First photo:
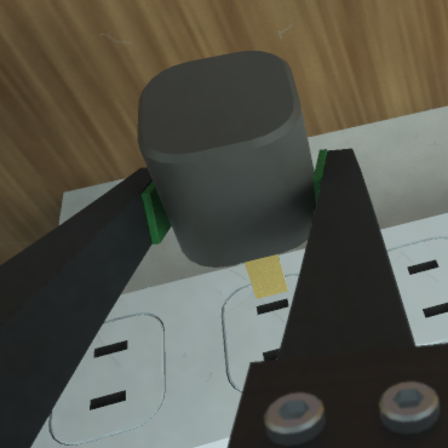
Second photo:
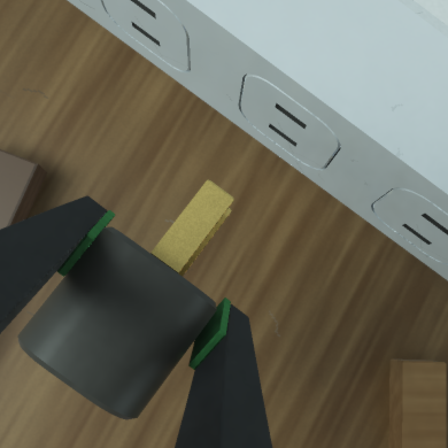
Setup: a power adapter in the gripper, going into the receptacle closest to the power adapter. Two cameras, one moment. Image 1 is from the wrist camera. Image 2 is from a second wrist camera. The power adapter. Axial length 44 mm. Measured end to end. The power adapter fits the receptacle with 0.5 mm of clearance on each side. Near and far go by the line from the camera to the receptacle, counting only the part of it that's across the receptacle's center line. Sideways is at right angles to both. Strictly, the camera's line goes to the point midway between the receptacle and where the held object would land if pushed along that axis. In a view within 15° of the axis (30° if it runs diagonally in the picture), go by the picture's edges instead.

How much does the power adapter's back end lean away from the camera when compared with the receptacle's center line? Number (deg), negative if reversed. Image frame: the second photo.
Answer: 0
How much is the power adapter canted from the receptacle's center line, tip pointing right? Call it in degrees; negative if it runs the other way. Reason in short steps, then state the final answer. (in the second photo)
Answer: Tip at (220, 195)
30 mm back along its center line: (127, 317)
If it were straight, that would be at (127, 318)
The difference has a component of 0.4 px left
At about 5.26 px/mm, that's 0.4 / 5.26 = 0.1 mm
Its back end leans asin(0.1 / 30) = 0° that way
Answer: 0
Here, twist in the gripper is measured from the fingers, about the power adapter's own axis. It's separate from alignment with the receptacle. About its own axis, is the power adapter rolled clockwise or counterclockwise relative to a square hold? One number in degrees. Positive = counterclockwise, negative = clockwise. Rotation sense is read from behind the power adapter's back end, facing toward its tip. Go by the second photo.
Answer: 11
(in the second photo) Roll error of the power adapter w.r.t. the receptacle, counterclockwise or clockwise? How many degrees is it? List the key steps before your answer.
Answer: Across its tip, its midline runs from (208, 186) to (233, 205)
Matched to the receptacle, that would run from (208, 186) to (233, 205)
So it's rolled about 0°
Answer: 0°
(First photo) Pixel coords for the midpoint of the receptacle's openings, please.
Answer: (276, 329)
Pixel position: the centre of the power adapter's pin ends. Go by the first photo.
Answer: (268, 269)
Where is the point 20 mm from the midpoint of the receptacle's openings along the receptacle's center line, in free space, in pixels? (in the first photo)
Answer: (258, 272)
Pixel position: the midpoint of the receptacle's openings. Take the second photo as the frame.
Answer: (286, 126)
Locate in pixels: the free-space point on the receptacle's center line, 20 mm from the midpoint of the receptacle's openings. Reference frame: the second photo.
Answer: (229, 202)
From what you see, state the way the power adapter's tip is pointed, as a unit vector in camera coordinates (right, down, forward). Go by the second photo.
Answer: [0.58, -0.80, 0.19]
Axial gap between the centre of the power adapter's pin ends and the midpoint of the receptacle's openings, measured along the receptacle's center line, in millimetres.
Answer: 19.9 mm
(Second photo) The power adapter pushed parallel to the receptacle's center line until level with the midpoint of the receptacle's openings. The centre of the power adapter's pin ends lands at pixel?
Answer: (278, 120)
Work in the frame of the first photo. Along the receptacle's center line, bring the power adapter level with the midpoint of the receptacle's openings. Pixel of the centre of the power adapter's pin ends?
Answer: (285, 325)
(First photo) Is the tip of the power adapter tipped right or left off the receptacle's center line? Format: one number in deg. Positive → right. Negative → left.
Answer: 0
